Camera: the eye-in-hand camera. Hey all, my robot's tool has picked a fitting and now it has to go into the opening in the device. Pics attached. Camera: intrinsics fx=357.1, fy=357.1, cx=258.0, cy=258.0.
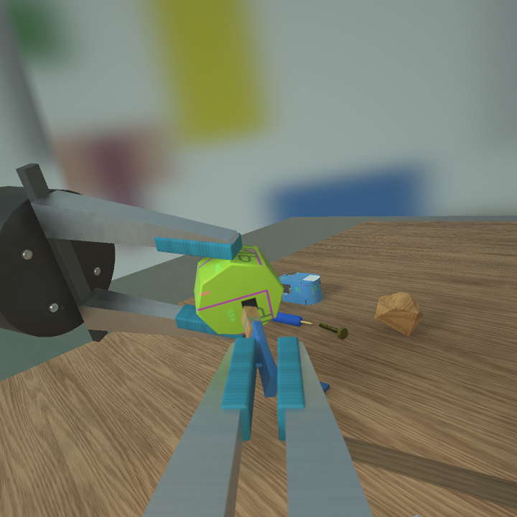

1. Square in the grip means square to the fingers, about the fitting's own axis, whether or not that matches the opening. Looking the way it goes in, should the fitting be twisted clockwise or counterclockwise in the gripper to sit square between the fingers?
It should be twisted counterclockwise in the gripper.
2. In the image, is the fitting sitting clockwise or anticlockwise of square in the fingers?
clockwise
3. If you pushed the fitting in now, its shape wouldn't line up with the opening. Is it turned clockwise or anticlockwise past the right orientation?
It's turned clockwise past it.
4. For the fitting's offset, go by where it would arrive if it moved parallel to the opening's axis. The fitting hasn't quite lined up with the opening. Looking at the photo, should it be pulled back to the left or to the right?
It should be pulled back to the right.
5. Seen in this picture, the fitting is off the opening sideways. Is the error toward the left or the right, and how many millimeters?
Toward the left, 1.4 mm
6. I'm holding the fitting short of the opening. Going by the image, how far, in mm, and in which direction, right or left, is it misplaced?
1.4 mm, left
